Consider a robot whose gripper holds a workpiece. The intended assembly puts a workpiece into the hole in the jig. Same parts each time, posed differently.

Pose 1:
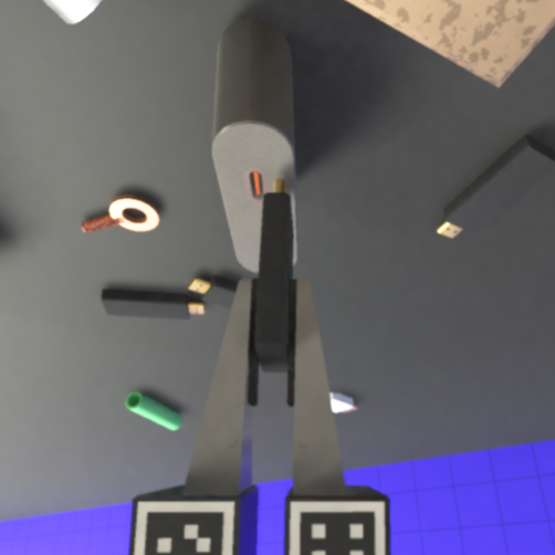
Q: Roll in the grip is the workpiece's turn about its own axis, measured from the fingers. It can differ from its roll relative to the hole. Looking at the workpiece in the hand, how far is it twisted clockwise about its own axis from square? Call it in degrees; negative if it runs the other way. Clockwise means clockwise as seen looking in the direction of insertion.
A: -1
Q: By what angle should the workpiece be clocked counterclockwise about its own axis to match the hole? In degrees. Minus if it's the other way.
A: -1
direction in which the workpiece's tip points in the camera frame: [-0.01, -0.93, 0.38]

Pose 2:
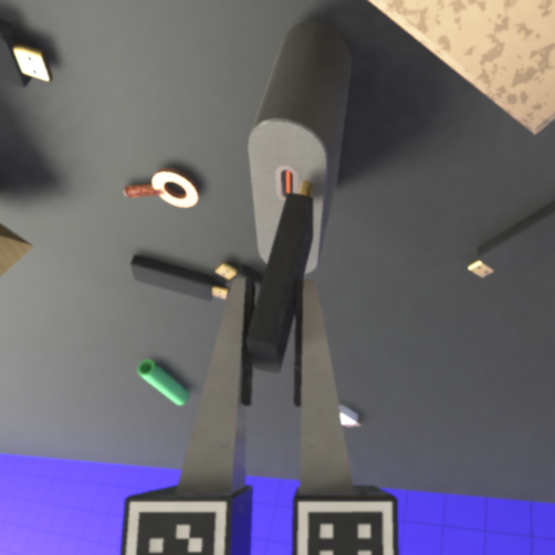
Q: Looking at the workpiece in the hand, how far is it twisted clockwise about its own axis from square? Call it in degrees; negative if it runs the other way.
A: 0
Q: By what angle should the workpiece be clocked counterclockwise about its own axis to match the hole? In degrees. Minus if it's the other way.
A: -2
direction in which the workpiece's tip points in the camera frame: [0.18, -0.91, 0.38]

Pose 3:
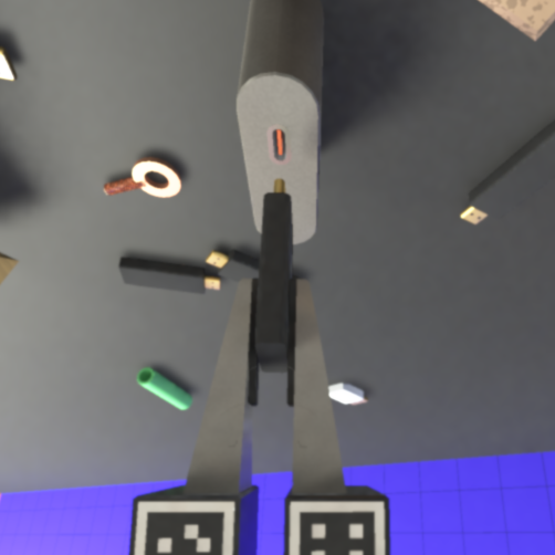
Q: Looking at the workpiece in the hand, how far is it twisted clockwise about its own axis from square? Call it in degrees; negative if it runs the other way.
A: 0
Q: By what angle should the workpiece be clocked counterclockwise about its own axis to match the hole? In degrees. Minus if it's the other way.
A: 0
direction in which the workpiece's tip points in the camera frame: [-0.01, -0.93, 0.38]

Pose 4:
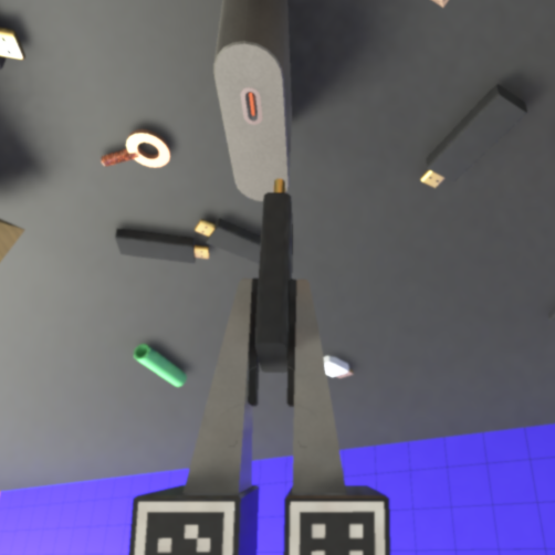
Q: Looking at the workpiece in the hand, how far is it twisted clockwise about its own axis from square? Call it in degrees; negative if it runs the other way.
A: 0
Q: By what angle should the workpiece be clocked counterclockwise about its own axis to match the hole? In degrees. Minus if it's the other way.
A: 0
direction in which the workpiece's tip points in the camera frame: [-0.01, -0.93, 0.38]

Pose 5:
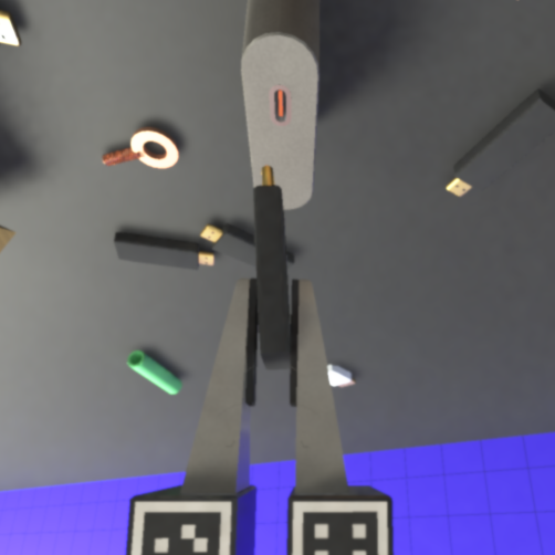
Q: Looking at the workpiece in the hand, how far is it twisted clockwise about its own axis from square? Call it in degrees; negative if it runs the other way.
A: 0
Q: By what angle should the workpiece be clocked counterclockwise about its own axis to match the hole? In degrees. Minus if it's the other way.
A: -2
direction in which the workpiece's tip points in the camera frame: [-0.07, -0.97, 0.22]

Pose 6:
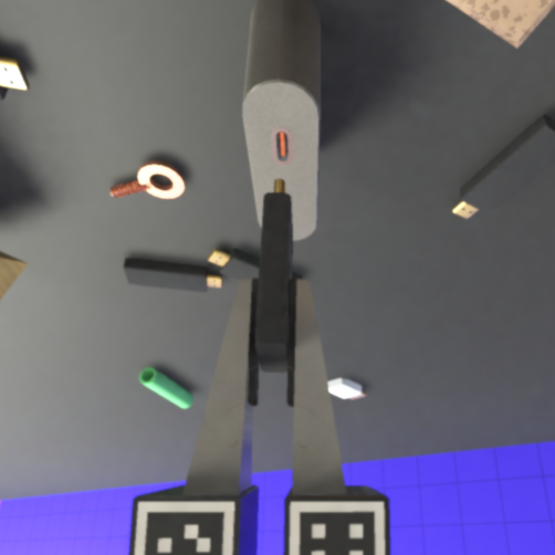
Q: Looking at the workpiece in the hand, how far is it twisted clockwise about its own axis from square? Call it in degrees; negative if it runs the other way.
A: 0
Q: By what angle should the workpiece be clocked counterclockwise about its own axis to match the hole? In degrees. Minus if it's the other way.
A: 0
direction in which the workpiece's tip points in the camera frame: [-0.01, -0.93, 0.38]

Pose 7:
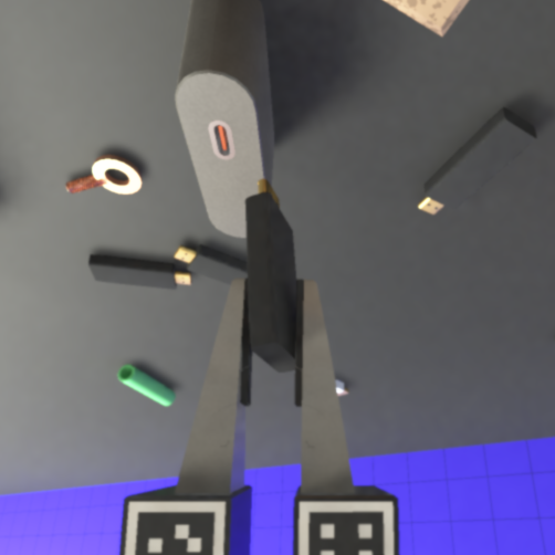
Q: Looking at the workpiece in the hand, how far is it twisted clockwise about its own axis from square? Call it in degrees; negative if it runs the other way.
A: -20
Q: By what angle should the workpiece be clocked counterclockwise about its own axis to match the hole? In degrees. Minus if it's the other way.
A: -20
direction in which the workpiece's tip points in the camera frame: [-0.09, -0.93, 0.37]

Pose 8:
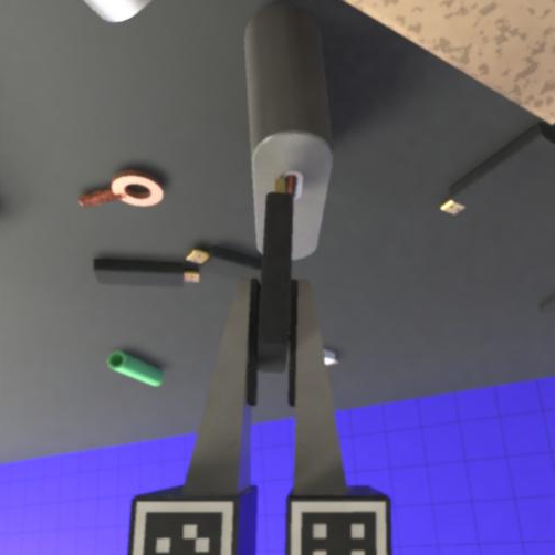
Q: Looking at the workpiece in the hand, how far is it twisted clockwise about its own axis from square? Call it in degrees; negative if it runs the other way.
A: 6
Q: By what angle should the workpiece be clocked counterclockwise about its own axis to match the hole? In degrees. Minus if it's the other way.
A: 1
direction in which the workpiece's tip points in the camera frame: [-0.01, -0.93, 0.38]
